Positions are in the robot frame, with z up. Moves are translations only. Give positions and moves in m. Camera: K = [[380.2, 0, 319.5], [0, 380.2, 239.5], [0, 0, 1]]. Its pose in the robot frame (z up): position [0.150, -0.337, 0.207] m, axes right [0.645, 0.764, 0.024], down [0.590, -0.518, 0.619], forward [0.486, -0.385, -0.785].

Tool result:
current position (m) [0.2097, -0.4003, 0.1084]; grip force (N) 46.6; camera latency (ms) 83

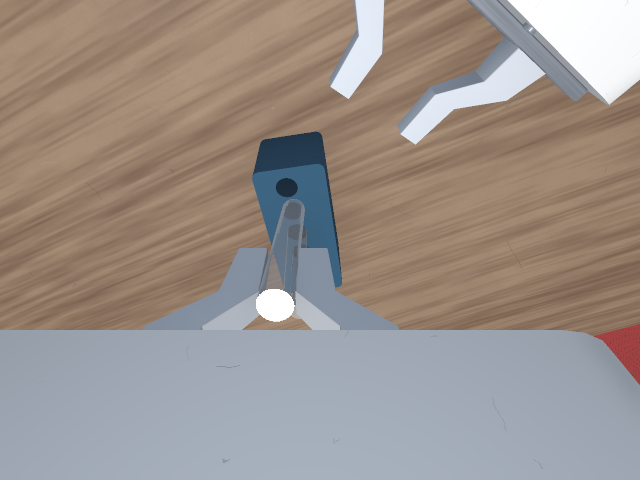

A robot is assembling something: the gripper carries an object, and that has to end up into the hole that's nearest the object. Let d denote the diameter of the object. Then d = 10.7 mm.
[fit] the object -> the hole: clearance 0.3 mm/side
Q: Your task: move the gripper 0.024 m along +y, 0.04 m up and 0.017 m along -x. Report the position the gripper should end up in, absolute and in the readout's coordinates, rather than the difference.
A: [0.1927, -0.3763, 0.1484]
